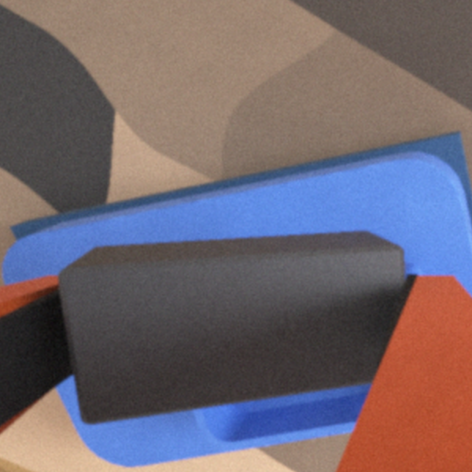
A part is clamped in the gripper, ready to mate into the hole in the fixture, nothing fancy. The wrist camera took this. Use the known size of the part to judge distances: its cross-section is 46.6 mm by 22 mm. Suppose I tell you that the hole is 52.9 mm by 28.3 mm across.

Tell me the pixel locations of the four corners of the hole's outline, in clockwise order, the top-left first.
(171, 337), (405, 294), (434, 408), (215, 445)
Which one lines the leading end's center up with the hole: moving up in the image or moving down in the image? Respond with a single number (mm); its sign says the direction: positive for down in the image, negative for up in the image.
+25.5
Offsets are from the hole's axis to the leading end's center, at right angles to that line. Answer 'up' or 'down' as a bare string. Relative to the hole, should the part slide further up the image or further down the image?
down
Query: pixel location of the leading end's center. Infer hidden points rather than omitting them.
(246, 297)
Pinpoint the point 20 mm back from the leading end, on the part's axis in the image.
(252, 323)
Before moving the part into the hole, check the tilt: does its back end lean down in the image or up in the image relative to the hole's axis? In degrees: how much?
up, 9°
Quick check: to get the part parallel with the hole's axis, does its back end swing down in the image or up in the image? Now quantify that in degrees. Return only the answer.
down, 9°
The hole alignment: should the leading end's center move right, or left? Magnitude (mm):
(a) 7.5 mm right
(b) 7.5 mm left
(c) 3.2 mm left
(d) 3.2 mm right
d
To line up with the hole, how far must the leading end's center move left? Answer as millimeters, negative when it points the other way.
-3.2
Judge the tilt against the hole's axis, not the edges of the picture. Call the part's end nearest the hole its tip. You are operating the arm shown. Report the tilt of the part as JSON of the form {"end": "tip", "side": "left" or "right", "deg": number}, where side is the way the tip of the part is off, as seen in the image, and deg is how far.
{"end": "tip", "side": "left", "deg": 23}
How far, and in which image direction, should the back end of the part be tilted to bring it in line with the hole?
23° to the left
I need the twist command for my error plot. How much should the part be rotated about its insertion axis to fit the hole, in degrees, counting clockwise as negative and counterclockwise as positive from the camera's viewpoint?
12°
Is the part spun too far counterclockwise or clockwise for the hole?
Clockwise
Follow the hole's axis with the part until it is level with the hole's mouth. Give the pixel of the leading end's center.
(278, 265)
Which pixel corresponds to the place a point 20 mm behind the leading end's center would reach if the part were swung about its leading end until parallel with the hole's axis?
(199, 346)
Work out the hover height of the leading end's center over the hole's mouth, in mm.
18.6 mm
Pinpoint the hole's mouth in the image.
(305, 373)
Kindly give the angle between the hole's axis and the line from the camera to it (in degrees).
32°
